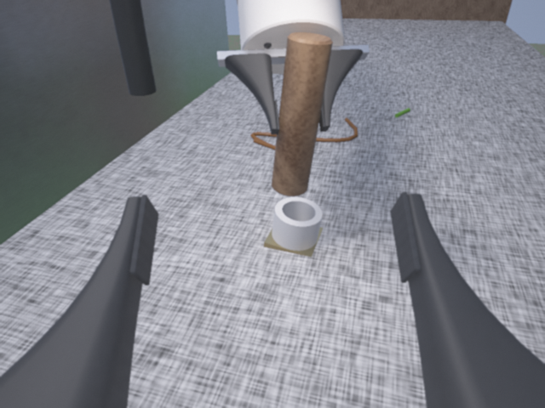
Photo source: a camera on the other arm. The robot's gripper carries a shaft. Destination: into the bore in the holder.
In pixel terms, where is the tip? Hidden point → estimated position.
(289, 187)
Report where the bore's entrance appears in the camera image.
(298, 210)
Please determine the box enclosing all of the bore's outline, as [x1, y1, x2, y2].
[282, 200, 315, 221]
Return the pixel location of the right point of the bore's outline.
(315, 213)
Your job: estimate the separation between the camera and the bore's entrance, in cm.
30.3 cm
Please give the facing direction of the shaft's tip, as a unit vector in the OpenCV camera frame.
[-0.10, 0.83, 0.55]
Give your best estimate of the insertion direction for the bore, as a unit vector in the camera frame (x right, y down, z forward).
[-0.10, 0.80, 0.59]
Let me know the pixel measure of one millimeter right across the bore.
1.3
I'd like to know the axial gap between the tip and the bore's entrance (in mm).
27.1 mm
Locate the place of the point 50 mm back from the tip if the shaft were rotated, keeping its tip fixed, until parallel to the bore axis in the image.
(299, 122)
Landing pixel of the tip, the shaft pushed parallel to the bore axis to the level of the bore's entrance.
(284, 217)
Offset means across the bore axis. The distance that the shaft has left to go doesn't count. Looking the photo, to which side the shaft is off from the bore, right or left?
Left
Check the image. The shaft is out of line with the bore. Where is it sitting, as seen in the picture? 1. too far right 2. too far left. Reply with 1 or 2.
2
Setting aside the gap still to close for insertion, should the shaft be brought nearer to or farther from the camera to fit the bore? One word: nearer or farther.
farther
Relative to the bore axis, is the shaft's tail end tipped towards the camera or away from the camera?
Away
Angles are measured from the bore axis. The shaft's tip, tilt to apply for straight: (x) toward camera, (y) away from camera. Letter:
y
